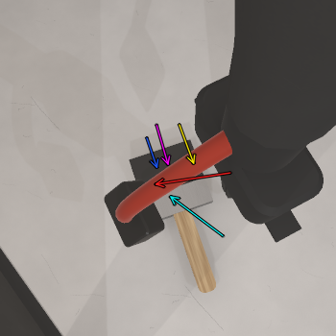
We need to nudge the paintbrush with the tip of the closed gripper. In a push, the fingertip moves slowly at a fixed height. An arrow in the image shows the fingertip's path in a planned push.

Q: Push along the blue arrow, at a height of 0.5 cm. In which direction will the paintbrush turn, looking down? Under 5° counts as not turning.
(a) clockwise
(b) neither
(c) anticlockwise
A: b
